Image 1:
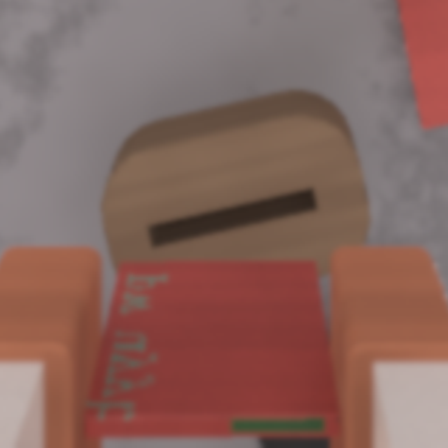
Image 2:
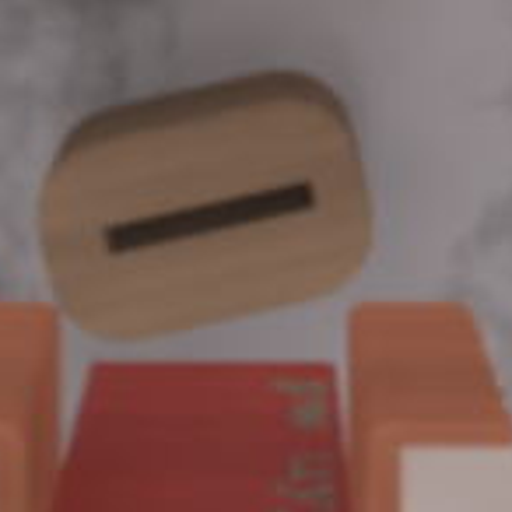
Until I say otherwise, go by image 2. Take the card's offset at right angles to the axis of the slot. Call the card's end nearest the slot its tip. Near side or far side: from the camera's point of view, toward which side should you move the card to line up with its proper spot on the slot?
Near side

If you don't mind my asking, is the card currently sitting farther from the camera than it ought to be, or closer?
farther

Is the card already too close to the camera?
No

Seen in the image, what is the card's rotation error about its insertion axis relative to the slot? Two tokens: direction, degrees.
clockwise 13

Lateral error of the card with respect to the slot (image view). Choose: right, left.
Right

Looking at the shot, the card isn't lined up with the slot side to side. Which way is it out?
Right

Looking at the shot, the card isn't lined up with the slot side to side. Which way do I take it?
Left
